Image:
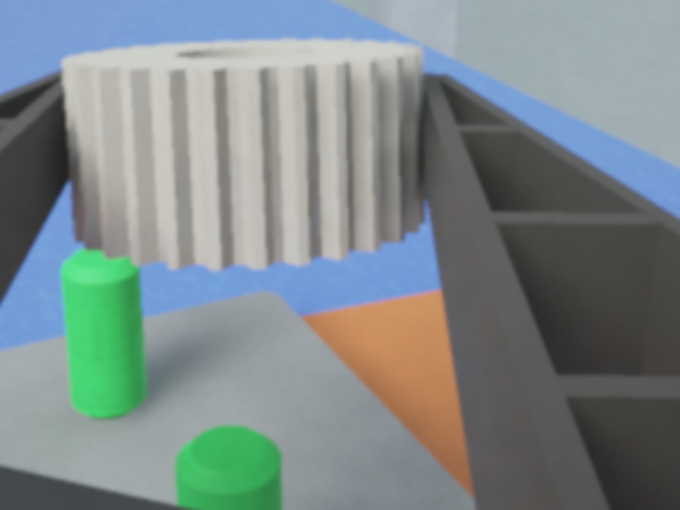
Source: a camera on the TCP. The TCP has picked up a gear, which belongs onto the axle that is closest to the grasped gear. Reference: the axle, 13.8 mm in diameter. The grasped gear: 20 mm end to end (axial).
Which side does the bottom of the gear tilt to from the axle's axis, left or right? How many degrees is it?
right, 1°

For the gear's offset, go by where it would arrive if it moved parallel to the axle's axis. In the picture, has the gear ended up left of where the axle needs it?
No

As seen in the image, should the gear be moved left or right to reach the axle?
Left

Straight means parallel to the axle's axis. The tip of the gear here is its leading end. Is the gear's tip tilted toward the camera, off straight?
Yes.

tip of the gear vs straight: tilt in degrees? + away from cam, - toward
-11°

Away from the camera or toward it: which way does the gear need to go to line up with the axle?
toward

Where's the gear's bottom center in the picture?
(252, 220)

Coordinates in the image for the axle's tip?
(228, 447)

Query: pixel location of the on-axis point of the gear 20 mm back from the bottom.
(245, 55)

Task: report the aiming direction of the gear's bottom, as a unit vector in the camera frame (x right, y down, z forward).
[0.02, 0.99, 0.14]

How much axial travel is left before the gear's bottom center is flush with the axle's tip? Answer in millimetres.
31 mm

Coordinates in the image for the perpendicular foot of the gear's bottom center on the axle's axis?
(222, 226)
